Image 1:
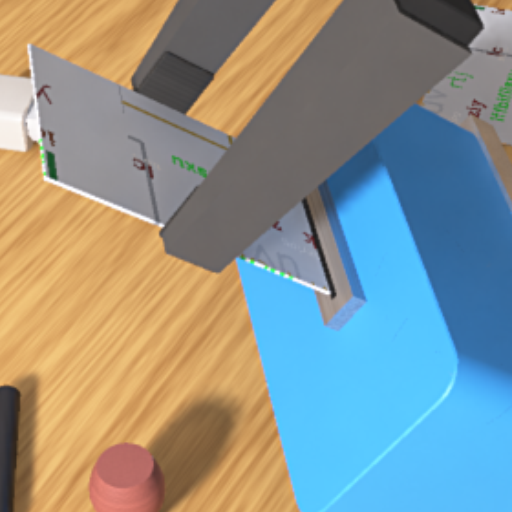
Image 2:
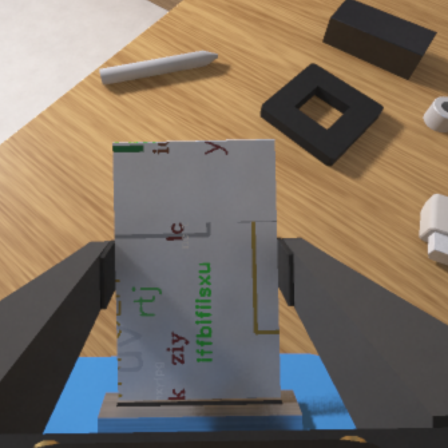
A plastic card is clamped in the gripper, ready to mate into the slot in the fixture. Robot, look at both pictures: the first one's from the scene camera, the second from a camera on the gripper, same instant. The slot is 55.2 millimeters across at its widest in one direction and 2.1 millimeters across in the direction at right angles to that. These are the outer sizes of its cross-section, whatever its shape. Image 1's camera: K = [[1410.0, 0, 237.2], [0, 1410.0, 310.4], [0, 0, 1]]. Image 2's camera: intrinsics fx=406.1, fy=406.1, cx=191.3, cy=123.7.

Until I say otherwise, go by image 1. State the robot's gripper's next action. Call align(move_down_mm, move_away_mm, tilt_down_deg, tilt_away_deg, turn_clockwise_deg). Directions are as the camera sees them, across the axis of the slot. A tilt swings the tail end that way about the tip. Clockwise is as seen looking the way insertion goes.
align(0.2, 0.1, 0, 0, 0)
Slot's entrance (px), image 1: [312, 228]
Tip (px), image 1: [308, 225]
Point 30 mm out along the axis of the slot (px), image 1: [225, 189]
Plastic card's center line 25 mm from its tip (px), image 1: [235, 194]
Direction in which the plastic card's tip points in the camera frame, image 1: [0.80, 0.31, 0.51]
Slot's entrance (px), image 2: [199, 403]
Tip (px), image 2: [199, 398]
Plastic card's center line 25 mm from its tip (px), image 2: [197, 323]
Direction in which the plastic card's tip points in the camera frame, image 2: [0.02, 1.00, 0.00]
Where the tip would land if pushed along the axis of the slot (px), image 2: [199, 403]
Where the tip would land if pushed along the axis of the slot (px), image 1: [313, 227]
